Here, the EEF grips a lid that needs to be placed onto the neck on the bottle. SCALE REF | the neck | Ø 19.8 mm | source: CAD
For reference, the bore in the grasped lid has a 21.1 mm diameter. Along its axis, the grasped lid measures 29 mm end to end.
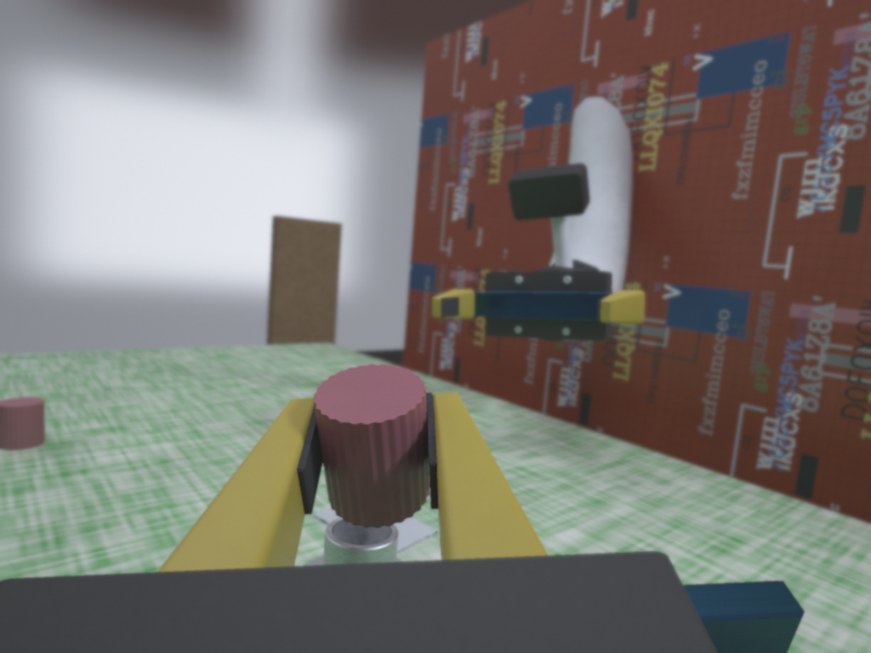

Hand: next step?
Tilt the lid's rear end 8° right and 18° to the far side, pivoting on its lower end. Move the lid 3.8 mm left and 9.9 mm to the far side. Then push it straight on.
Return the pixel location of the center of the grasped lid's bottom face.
(379, 489)
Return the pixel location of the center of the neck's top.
(362, 529)
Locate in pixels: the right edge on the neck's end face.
(398, 531)
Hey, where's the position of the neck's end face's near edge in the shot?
(360, 549)
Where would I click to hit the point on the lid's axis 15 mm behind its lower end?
(374, 440)
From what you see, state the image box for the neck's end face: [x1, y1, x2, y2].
[325, 513, 398, 549]
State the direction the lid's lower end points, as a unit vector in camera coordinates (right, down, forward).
[0.04, 0.90, 0.44]
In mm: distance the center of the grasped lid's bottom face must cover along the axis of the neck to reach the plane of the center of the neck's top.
15.9 mm
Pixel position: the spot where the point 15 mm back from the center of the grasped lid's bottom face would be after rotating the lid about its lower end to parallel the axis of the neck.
(383, 431)
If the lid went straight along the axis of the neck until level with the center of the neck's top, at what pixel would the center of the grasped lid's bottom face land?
(375, 549)
